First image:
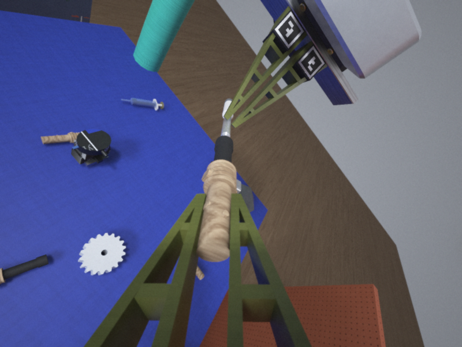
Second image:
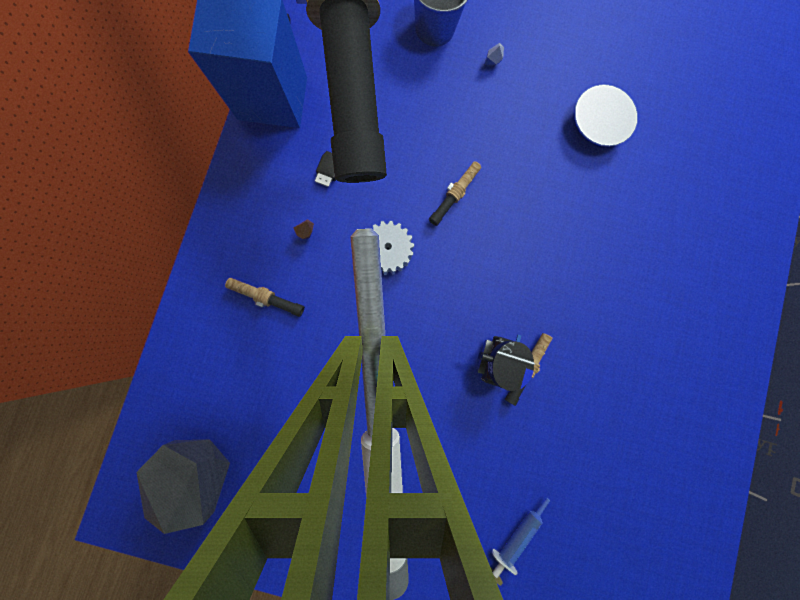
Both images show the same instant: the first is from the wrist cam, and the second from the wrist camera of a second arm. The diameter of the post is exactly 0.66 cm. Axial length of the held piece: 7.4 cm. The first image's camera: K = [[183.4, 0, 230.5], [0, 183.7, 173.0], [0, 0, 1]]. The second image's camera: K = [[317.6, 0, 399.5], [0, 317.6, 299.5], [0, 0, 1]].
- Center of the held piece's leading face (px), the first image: [224, 143]
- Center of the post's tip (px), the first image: [225, 137]
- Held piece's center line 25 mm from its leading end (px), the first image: [222, 165]
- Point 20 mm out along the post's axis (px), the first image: [223, 150]
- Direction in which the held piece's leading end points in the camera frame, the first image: [0.02, -0.58, 0.81]
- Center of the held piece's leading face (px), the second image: [361, 178]
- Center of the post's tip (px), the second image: [364, 228]
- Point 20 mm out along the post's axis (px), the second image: [356, 132]
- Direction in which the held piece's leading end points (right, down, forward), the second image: [0.09, 0.98, 0.20]
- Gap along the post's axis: 11 mm
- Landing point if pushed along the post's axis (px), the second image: [365, 228]
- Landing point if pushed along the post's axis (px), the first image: [225, 137]
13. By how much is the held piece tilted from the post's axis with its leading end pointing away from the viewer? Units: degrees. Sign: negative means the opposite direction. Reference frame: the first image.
-3
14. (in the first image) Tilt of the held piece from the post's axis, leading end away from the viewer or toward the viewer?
Toward
